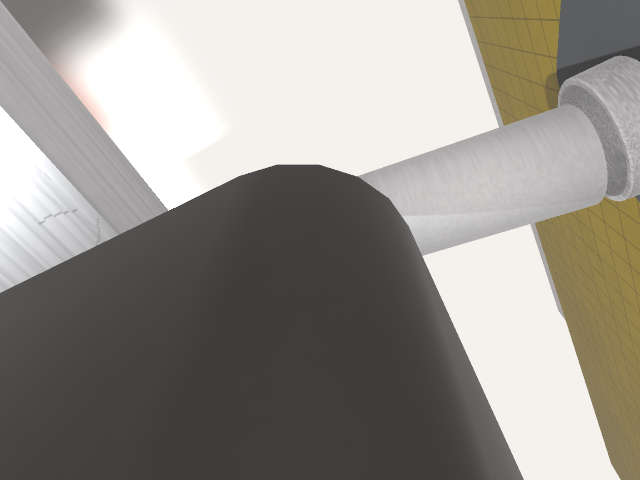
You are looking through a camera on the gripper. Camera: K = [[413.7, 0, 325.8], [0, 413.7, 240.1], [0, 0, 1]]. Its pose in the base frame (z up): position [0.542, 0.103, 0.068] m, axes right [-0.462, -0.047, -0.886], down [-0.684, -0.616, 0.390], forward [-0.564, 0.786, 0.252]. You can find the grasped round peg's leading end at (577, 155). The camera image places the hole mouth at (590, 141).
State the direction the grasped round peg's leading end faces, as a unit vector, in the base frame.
[-0.12, -0.01, -0.99]
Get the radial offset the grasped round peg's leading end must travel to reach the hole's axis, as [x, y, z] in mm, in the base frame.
[2.2, 0.2, 0.0]
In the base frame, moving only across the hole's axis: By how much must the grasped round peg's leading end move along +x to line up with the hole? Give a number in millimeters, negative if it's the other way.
2.2
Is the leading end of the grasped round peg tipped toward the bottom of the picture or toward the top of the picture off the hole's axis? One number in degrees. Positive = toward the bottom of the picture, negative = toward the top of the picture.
6
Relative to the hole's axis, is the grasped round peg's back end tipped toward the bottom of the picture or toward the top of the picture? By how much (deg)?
Up, 6°
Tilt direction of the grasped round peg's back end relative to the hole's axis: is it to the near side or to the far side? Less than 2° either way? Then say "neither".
Near side
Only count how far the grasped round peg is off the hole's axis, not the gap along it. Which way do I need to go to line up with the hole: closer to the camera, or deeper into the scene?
Closer to the camera.
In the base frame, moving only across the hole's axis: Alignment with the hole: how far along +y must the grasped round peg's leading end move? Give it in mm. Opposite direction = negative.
0.2
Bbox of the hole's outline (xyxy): [559, 85, 627, 195]
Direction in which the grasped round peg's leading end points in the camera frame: [0.94, -0.30, -0.19]
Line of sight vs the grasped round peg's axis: 68°
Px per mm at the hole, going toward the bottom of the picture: 4.4
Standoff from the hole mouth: 3.1 mm
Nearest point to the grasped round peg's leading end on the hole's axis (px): (576, 147)
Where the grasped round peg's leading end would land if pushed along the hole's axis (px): (591, 149)
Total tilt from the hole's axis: 7°
